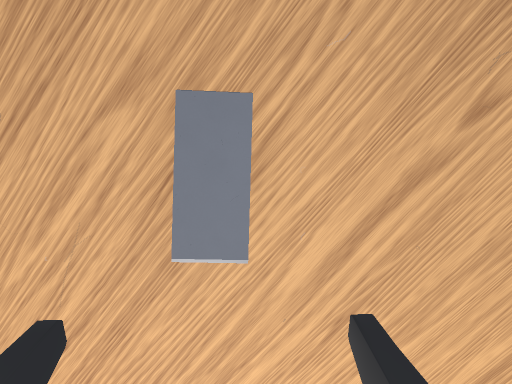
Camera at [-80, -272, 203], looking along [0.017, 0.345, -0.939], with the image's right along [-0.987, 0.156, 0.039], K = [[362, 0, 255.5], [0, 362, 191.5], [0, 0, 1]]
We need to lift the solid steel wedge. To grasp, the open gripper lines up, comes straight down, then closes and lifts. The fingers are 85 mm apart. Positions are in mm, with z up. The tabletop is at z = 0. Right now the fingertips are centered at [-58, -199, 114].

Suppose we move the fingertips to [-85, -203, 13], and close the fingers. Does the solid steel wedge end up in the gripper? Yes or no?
No

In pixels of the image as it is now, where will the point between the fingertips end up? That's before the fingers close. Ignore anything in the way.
[269, 189]

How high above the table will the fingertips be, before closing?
13 mm

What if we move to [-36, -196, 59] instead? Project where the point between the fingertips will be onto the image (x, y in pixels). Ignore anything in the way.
[171, 256]

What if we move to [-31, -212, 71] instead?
[145, 237]

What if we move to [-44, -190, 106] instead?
[175, 339]

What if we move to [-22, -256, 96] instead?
[54, 150]

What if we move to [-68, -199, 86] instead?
[242, 271]

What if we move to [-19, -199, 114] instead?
[82, 347]
